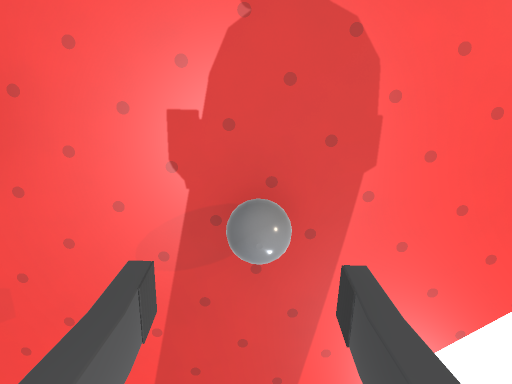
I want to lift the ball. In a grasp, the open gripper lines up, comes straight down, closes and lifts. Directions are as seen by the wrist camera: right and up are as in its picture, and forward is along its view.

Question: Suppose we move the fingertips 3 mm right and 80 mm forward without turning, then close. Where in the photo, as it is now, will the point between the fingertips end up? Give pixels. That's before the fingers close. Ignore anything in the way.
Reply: (256, 251)

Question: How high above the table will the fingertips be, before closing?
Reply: 22 mm

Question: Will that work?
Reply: Yes.

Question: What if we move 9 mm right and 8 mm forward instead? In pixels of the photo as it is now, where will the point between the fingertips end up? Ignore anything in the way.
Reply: (272, 283)

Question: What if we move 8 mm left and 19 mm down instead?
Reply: (224, 341)

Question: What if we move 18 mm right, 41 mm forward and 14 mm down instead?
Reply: (286, 294)

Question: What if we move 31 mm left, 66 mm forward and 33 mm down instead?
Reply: (193, 317)
